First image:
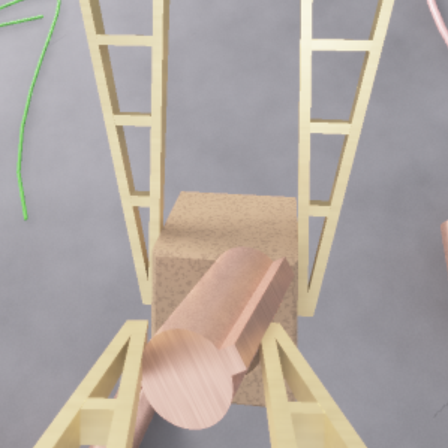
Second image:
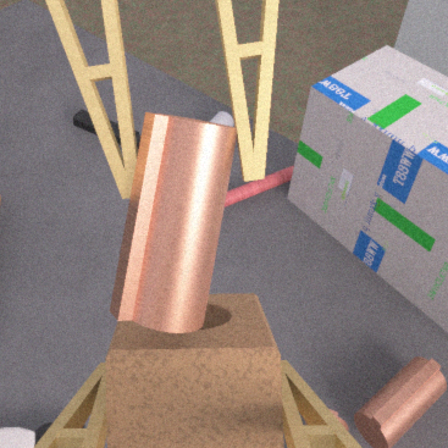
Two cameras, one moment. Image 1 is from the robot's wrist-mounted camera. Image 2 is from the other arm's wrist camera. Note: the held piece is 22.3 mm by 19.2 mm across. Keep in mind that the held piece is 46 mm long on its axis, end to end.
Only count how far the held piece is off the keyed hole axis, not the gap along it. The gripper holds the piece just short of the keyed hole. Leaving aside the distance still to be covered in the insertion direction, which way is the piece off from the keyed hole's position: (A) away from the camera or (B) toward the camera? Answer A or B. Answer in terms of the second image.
B

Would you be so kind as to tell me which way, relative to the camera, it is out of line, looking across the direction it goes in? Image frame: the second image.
Toward the camera

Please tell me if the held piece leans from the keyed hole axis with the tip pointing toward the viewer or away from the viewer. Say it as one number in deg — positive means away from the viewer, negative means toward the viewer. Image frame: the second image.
1.7

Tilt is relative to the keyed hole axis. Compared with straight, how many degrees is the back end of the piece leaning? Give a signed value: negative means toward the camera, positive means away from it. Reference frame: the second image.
-1.7°

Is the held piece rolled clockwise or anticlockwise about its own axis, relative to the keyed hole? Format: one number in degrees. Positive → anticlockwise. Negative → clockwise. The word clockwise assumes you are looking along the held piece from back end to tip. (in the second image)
30.4

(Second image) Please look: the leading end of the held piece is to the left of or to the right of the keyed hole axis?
left

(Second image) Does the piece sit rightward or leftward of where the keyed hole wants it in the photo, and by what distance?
Leftward, 7 mm
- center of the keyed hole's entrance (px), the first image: (223, 341)
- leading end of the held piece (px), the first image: (247, 284)
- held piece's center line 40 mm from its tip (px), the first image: (195, 363)
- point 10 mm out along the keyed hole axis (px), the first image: (220, 362)
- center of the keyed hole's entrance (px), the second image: (190, 314)
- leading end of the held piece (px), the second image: (163, 314)
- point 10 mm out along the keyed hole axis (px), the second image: (189, 276)
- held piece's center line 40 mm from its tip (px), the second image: (193, 145)
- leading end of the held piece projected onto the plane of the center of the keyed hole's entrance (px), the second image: (163, 344)
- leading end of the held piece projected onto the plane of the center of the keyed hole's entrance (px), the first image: (248, 272)

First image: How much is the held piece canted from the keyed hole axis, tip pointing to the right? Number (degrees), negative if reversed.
11.8

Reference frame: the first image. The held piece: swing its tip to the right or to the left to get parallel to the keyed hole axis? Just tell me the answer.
left
